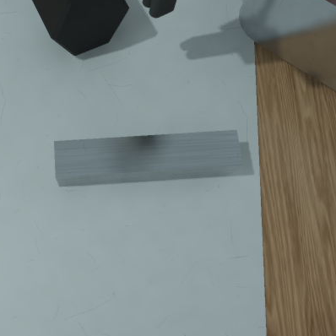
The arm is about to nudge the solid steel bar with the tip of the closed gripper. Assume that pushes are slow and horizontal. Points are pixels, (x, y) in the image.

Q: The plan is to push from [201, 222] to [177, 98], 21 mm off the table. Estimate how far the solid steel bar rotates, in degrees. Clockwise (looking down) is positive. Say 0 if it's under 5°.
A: -49
